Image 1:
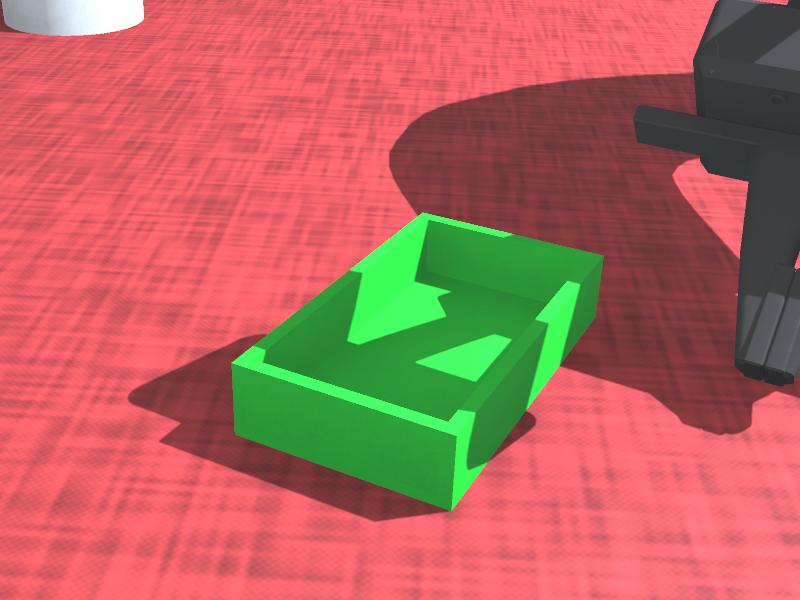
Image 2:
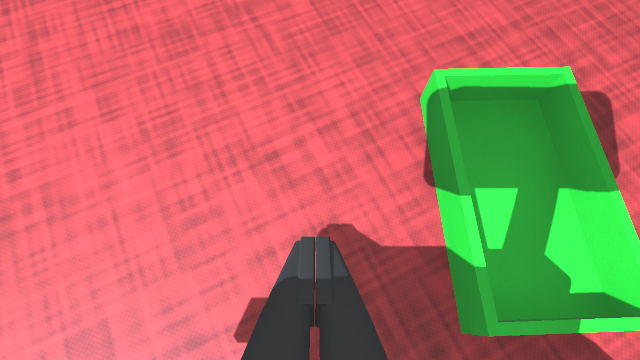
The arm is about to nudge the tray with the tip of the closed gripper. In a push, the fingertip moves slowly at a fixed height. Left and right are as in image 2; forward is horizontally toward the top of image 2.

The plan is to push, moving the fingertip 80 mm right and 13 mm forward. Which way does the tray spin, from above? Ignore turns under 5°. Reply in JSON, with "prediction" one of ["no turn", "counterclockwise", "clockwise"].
{"prediction": "counterclockwise"}

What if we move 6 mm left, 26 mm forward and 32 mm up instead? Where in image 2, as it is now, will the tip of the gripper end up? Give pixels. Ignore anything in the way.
(297, 144)
